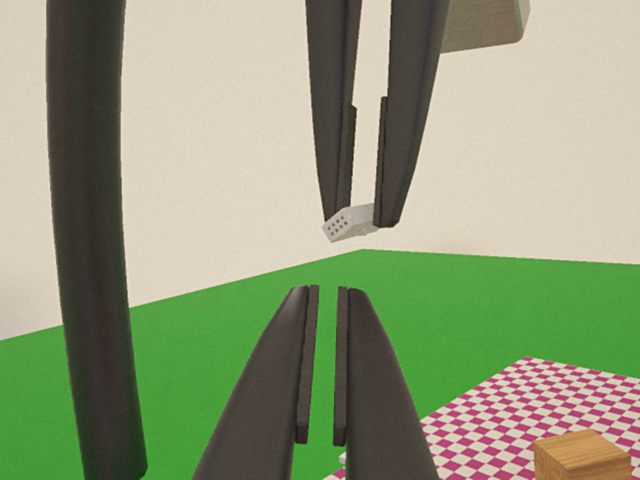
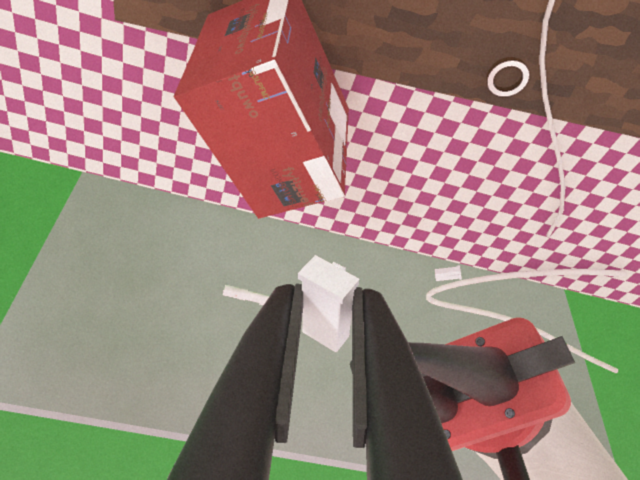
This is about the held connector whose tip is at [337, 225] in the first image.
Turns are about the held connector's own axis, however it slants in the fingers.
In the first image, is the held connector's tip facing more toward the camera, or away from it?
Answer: toward

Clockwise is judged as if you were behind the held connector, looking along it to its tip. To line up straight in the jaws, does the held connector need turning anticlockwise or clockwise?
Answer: anticlockwise

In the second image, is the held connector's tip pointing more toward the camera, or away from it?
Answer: away

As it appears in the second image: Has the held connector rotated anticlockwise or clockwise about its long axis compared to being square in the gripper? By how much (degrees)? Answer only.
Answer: clockwise, 32°
